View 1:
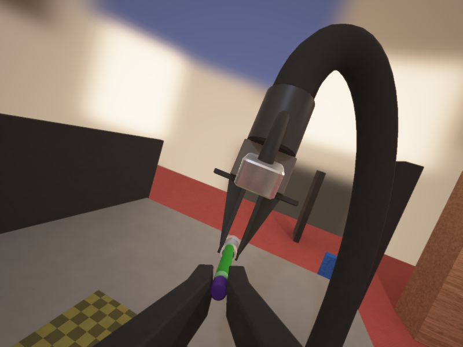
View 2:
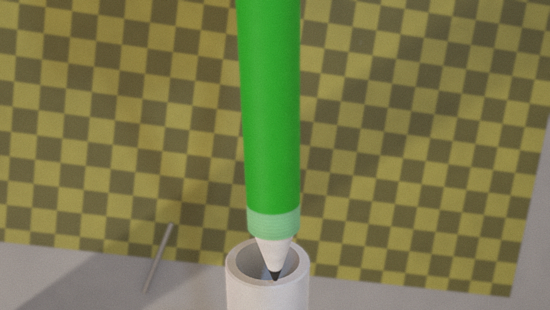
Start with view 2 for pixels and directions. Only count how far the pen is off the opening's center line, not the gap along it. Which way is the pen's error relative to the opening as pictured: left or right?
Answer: Right

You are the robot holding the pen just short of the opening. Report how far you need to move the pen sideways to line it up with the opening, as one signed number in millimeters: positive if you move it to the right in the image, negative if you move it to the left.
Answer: -1.5 mm

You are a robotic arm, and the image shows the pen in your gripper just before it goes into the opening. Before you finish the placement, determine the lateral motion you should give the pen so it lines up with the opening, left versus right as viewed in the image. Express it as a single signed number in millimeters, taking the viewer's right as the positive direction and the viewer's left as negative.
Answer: -1.5 mm

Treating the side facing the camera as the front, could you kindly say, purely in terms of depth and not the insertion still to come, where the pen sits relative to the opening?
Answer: In front of it

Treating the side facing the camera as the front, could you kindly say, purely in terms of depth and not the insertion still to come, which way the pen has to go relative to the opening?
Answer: Toward the back
